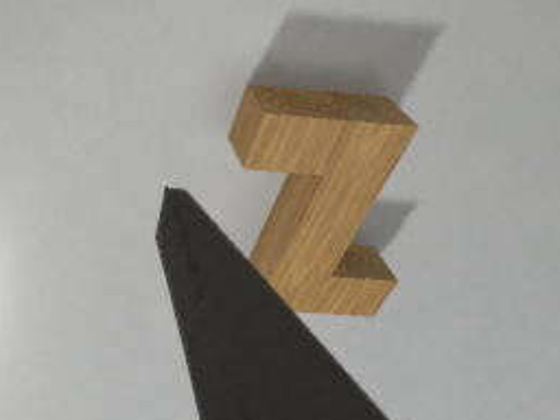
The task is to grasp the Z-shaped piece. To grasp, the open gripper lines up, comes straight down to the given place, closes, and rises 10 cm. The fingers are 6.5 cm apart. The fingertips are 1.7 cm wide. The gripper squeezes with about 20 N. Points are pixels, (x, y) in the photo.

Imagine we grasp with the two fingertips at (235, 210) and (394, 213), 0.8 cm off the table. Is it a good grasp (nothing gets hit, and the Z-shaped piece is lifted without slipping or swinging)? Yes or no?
Yes
